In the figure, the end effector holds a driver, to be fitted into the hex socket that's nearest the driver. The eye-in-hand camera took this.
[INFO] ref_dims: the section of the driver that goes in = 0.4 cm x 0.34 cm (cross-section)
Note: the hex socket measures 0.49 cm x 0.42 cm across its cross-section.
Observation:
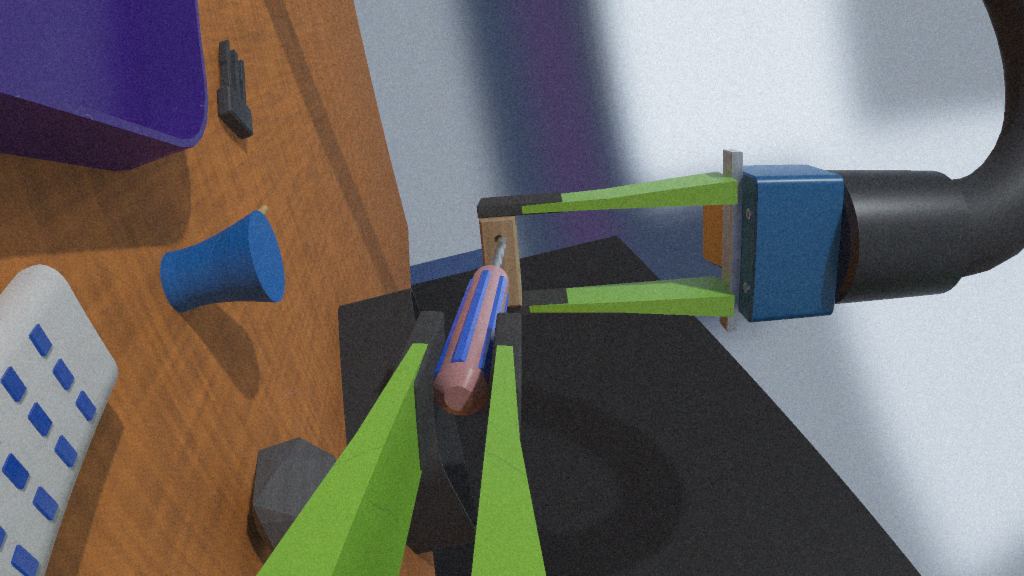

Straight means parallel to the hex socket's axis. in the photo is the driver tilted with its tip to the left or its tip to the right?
right
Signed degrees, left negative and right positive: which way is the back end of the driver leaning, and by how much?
-2.2°
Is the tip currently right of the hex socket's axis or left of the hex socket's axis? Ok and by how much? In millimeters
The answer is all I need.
2 mm right
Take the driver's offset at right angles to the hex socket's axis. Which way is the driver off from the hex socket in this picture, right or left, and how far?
Right, 2 mm
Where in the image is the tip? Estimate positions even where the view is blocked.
[502, 240]
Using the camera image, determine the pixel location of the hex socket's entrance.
[499, 240]
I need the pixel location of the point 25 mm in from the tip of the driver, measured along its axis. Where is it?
[497, 257]
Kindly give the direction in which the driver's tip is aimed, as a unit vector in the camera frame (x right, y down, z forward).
[0.05, -0.32, 0.95]
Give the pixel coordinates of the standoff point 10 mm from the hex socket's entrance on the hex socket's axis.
[498, 245]
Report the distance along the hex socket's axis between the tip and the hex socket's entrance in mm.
Can't tell exactly from nearly end-on: probably 0 to 15 mm. A side view would settle it.
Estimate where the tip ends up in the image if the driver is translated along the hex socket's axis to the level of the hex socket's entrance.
[503, 236]
